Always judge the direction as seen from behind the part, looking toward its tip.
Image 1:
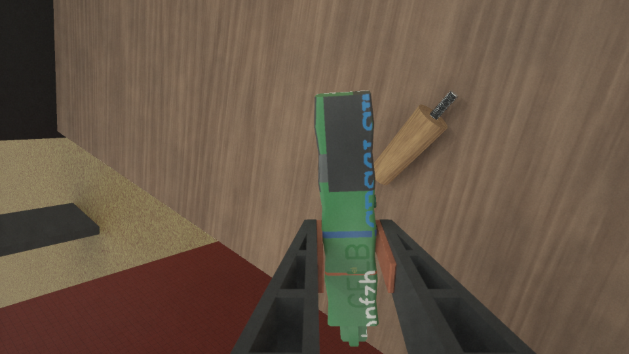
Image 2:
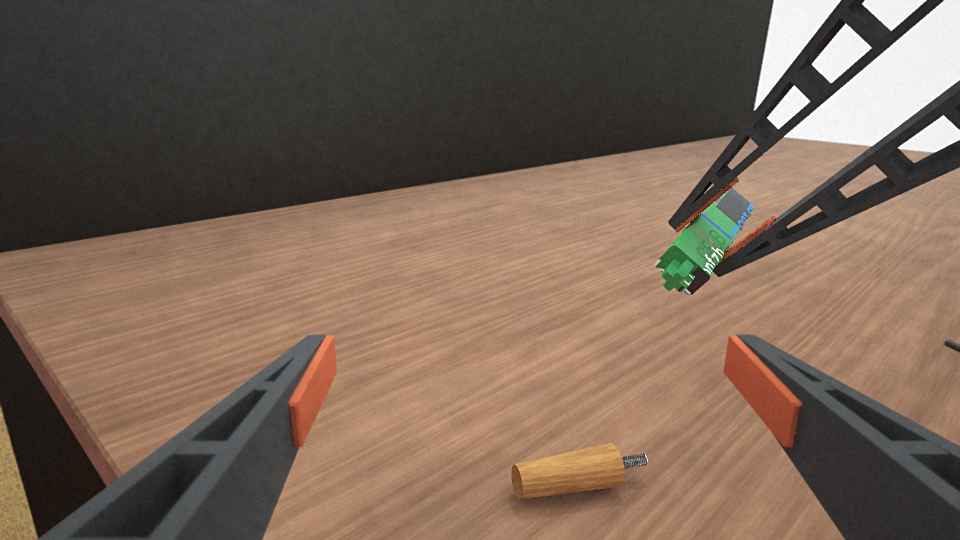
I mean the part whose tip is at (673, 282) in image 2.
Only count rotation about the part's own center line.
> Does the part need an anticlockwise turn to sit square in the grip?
Yes
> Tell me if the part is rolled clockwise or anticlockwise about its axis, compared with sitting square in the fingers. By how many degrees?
Clockwise, 5°
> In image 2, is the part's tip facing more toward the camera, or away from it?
Toward
